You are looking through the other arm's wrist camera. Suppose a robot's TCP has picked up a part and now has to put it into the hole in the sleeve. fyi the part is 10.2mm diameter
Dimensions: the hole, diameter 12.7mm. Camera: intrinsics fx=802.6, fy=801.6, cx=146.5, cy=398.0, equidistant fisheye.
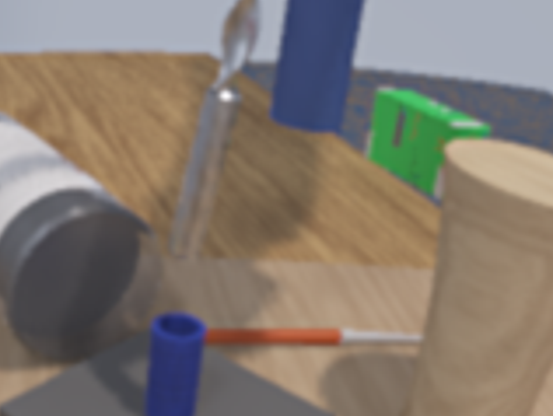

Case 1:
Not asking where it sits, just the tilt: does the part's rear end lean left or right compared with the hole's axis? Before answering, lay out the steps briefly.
Bottom at (182, 253)
50 mm back along its center line: (224, 93)
If it were straight, that would be at (199, 90)
The difference has a component of 25.6 px right
At about 3.66 px/mm, that's 25.6 / 3.66 = 7.0 mm
Its rear end leans asin(7.0 / 50) = 8° that way, so its bottom points left
Final answer: right
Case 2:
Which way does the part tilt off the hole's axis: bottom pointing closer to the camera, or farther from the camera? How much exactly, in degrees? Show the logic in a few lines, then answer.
If it were straight, the part would be seen about 65° from end-on
It's seen about 68° from end-on
Its rear end leans 68 - 65 = 3° farther from the camera, so its bottom points closer to the camera
Final answer: closer, 3°
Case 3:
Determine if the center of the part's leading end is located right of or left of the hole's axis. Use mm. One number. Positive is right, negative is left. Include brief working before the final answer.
Bottom at (182, 253), hole at (178, 326)
Gap along the axis ≈ 23.8 mm
Pushed straight in, it lands at (175, 321)
Its miss has a component of 3.6 px left
Scale that way ≈ 3.22 px/mm
Offset = 3.6 / 3.22 = 1.1 mm
Final answer: -1.1
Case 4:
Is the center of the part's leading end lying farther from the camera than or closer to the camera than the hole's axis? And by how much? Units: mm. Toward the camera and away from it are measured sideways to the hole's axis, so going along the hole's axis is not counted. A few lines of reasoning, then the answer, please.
Bottom at (182, 253), hole at (178, 326)
Gap along the axis ≈ 23.8 mm
Pushed straight in, it lands at (175, 321)
Its miss has a component of 3.9 px farther from the camera
Scale that way ≈ 1.62 px/mm
Offset = 3.9 / 1.62 = 2.4 mm
Final answer: farther, 2.4 mm
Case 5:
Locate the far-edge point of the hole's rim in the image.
(179, 316)
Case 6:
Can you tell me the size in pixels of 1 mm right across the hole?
3.2
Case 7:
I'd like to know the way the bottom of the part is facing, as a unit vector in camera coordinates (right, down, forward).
[-0.21, 0.81, 0.54]
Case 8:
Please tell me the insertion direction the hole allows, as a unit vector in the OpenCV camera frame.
[-0.07, 0.81, 0.58]
